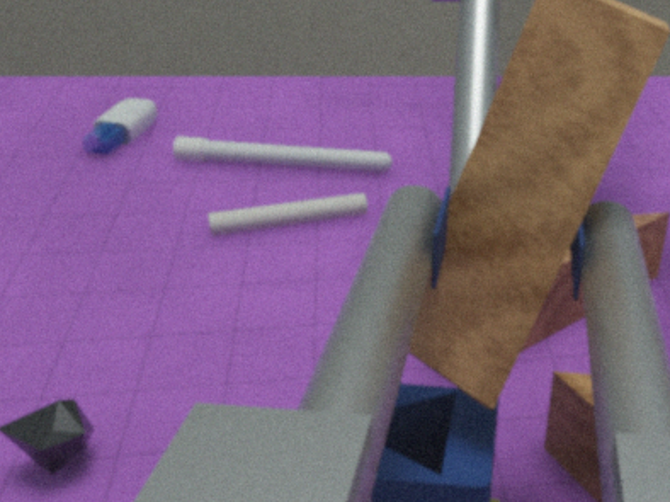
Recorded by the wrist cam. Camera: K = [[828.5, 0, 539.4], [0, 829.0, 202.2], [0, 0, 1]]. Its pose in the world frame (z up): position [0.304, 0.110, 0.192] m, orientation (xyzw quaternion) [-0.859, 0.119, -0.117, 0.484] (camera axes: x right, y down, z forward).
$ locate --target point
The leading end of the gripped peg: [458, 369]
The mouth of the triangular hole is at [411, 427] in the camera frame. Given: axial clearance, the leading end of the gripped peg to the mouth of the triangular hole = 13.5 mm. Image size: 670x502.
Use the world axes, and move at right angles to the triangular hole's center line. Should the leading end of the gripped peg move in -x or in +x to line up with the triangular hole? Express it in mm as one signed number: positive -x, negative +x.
11.5
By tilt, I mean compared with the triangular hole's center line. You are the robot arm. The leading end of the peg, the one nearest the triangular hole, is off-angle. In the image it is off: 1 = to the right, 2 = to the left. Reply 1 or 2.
2
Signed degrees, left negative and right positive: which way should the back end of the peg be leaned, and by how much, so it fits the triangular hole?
-20°
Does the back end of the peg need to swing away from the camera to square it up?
No
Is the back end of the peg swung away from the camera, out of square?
Yes
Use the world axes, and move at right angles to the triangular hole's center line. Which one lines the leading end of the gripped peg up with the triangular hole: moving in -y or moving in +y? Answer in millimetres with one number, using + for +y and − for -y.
-2.5
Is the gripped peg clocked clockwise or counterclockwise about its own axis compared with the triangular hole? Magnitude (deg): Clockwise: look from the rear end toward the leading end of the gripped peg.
1° counterclockwise
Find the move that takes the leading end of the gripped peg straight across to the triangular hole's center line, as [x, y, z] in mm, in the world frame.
[-11.5, -2.5, 0.8]
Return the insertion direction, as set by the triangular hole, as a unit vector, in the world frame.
[-0.04, -0.12, -0.99]
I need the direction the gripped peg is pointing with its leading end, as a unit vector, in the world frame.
[-0.39, -0.14, -0.91]
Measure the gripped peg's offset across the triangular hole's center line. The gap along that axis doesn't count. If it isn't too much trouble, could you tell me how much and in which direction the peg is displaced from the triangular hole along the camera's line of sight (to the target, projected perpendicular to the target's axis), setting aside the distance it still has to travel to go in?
5.4 mm away from the camera
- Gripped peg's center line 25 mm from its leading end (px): [498, 279]
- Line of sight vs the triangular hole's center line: 51°
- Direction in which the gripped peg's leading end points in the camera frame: [-0.40, 0.89, 0.22]
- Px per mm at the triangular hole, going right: 4.2
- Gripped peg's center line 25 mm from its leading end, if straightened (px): [463, 278]
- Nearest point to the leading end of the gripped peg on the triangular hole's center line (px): [413, 381]
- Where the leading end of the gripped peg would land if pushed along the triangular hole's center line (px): [455, 414]
